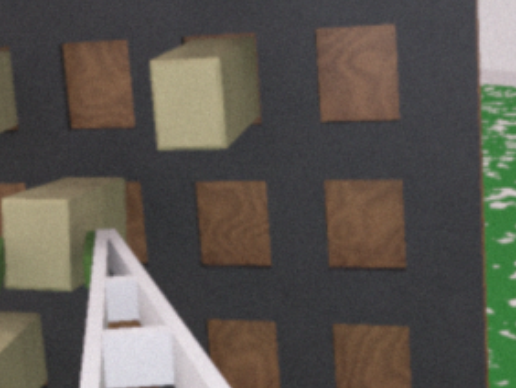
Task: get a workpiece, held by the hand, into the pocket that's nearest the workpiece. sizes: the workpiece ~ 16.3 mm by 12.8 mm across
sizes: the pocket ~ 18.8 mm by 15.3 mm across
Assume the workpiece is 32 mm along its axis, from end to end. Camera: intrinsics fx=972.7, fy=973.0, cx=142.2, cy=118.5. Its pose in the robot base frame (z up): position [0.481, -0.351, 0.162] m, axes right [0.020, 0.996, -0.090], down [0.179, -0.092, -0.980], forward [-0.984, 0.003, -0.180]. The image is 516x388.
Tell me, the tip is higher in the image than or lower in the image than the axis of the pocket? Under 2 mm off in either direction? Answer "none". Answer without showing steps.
Higher

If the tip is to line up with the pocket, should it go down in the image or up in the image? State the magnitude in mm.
4.2 mm down

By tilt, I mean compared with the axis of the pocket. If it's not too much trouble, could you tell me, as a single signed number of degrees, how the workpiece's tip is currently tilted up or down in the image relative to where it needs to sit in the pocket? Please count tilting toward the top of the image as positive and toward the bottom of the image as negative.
-7.6°

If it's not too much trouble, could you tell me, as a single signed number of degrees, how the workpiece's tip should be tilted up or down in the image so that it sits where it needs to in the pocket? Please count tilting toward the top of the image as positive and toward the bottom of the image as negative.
+7.6°

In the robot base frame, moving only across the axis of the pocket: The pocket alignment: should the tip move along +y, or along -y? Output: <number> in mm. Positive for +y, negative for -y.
-0.3

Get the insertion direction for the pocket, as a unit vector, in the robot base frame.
[-0.95, 0.32, 0.00]

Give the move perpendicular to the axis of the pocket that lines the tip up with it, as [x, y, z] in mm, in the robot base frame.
[-0.1, -0.3, -4.2]
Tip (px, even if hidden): x=98, y=216
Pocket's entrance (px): x=110, y=224
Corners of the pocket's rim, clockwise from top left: x=73, y=182, x=140, y=182, x=148, y=266, x=82, y=265
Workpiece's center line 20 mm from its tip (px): x=61, y=233
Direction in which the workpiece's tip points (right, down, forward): [0.31, -0.07, 0.95]
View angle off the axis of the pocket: 26.5 degrees
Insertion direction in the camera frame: [0.30, -0.20, 0.93]
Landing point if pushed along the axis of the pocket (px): x=110, y=205
